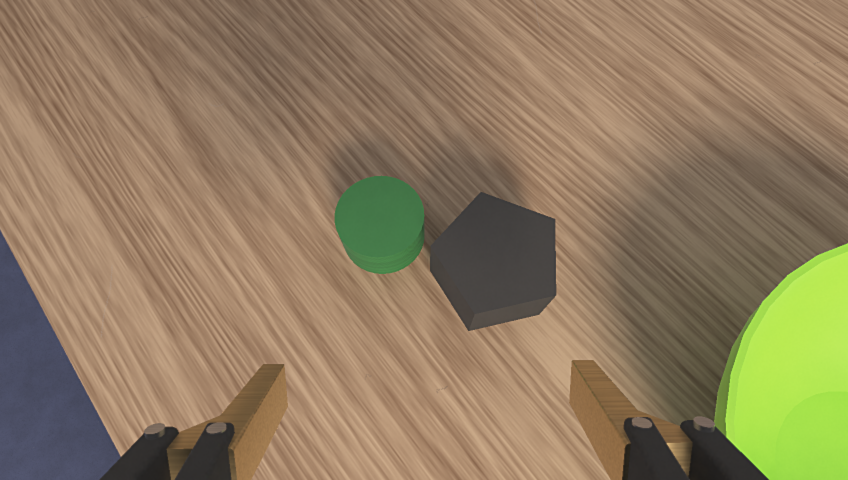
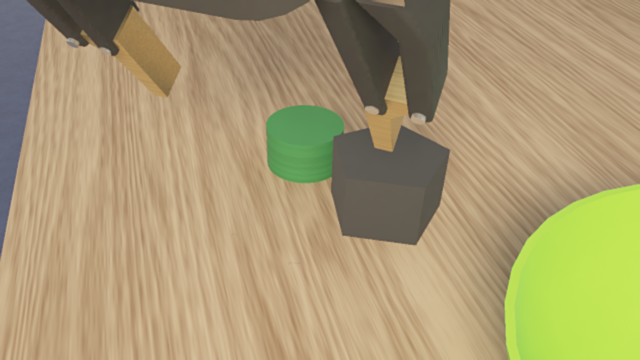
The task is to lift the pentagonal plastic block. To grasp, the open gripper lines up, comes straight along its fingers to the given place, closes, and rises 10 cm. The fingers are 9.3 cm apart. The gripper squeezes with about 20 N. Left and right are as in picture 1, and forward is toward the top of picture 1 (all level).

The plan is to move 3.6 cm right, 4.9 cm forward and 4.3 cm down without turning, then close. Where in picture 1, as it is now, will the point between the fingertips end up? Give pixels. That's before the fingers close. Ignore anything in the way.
(507, 280)

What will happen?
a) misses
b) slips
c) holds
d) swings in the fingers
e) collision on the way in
a

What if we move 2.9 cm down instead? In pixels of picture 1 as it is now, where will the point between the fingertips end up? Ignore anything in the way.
(428, 392)

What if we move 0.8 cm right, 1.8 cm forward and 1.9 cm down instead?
(447, 339)

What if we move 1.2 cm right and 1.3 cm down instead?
(462, 388)
